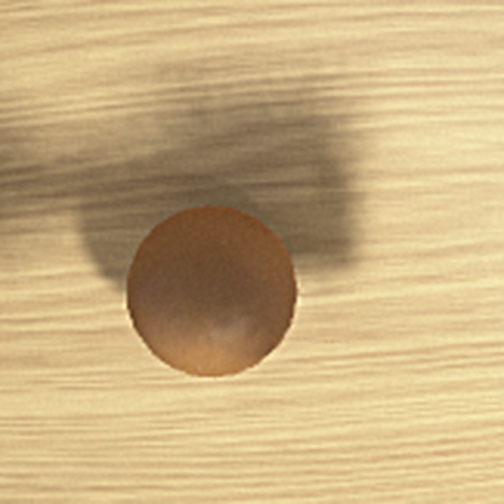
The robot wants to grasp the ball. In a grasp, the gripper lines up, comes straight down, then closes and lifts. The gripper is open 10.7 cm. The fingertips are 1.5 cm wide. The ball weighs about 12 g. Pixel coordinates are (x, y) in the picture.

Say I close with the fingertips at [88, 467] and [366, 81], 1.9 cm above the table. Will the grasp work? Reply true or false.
true
